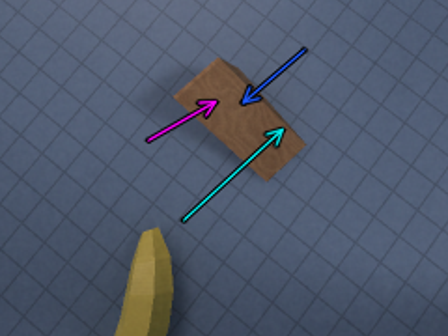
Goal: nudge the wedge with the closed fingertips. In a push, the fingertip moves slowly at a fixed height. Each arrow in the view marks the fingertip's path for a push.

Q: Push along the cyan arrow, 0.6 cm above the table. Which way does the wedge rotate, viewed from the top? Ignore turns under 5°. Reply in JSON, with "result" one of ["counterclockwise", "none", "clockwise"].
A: {"result": "counterclockwise"}
